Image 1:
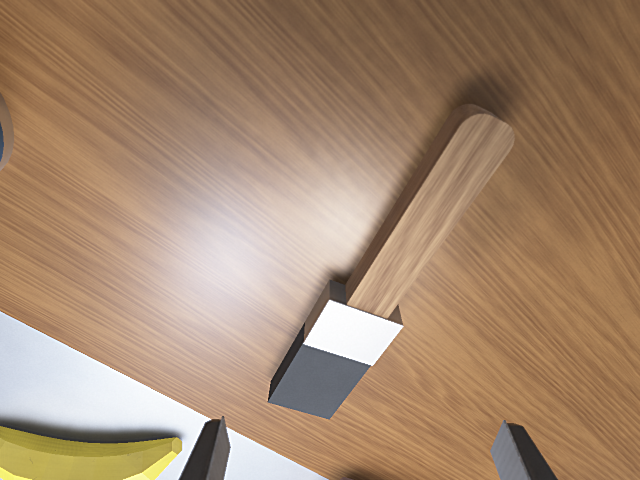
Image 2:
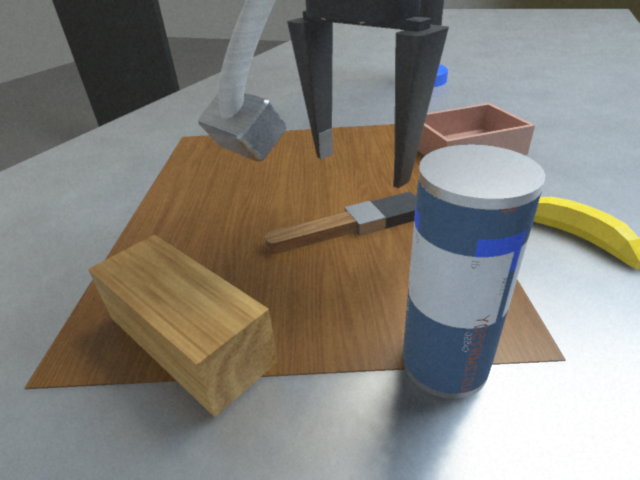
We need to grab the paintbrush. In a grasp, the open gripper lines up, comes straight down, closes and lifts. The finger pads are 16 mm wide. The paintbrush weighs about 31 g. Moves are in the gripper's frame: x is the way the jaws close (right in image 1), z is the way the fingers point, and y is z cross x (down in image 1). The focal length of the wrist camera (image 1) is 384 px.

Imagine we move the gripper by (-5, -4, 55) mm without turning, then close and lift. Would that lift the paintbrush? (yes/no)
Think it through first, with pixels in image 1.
Open fingertips: (242, 299) and (436, 301)
Their height above the table: 4 mm
Way in: clear.
The fingers overlap it by 9 mm from their tips.
Width at the pads: 36 mm
Once gripped, the pads press on it about 10° from head-on.
Weight: about 31 g
Center of mass: (362, 306), 2 mm horizontally from the middle of where it's gripped
The pads can hold that.
Answer: yes
